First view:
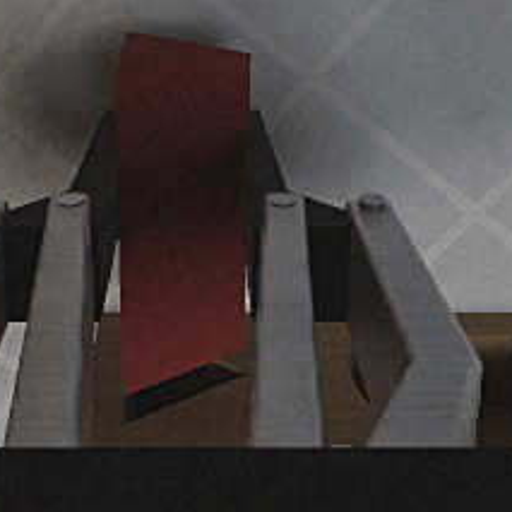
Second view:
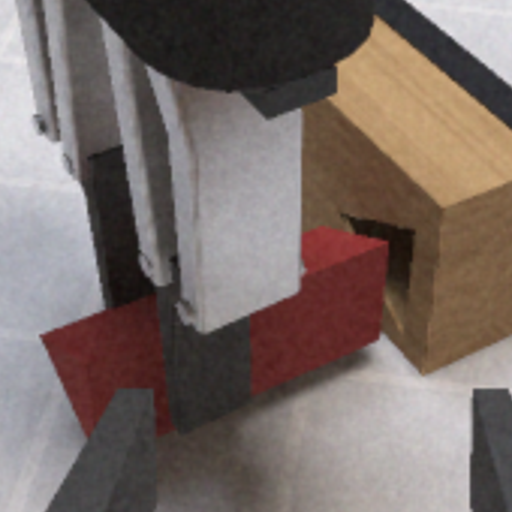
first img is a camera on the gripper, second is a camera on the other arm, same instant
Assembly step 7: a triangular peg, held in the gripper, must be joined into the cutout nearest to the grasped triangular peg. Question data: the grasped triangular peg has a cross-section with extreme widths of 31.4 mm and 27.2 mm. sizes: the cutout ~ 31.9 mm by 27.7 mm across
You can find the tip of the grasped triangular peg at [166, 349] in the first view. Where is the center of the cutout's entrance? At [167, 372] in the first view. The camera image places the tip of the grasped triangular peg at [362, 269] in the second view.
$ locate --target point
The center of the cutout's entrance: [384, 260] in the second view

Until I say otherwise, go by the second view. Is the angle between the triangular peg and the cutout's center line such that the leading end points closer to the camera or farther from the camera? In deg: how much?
0°
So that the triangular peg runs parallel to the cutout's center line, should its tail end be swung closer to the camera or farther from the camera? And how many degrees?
0°
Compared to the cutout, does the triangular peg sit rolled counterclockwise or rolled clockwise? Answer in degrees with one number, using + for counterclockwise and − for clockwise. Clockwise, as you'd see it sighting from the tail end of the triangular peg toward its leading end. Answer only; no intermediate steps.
0
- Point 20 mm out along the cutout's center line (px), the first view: [166, 299]
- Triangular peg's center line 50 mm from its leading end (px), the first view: [165, 155]
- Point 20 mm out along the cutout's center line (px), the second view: [313, 289]
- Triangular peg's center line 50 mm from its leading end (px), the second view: [172, 347]
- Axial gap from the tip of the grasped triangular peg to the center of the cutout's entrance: 6.4 mm
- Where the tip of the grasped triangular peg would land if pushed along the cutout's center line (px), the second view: [385, 260]
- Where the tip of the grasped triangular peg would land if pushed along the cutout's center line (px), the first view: [167, 372]
